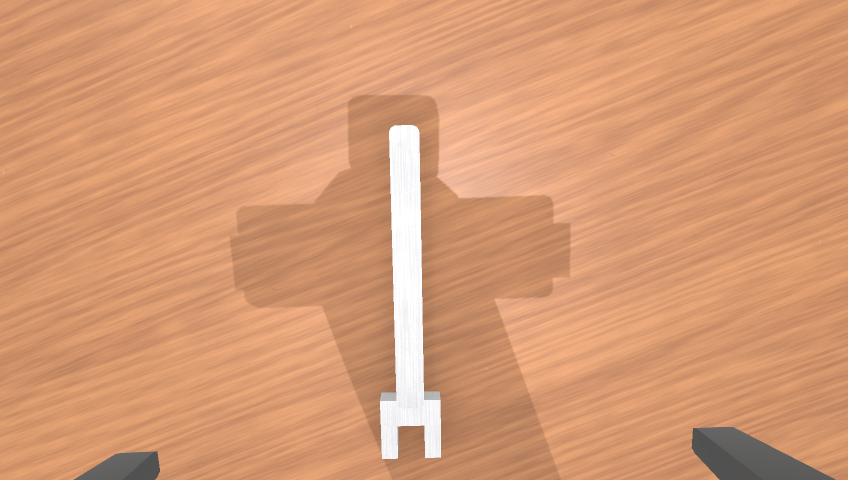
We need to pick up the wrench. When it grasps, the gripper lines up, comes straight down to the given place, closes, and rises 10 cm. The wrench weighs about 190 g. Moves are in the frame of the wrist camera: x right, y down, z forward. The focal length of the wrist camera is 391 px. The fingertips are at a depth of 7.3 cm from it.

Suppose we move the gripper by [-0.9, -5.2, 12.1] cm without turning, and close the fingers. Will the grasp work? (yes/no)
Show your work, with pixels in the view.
Open fingertips: [306, 217] and [508, 210]
Their height above the table: 0.6 cm
Way in: clear.
The fingers overlap it by 0.3 cm from their tips.
Width at the pads: 1.4 cm
Once gripped, the pads press on it head-on.
Weight: about 190 g
Center of mass: [408, 314], 5.2 cm horizontally from the middle of where it's gripped
The pads can hold that.
Answer: yes

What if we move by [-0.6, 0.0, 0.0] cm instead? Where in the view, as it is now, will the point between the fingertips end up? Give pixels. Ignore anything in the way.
[396, 449]

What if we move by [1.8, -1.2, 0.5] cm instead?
[518, 377]

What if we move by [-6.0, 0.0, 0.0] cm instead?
[106, 449]

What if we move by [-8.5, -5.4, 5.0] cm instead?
[155, 194]

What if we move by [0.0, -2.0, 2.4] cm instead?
[426, 316]

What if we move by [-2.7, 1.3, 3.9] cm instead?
[333, 420]
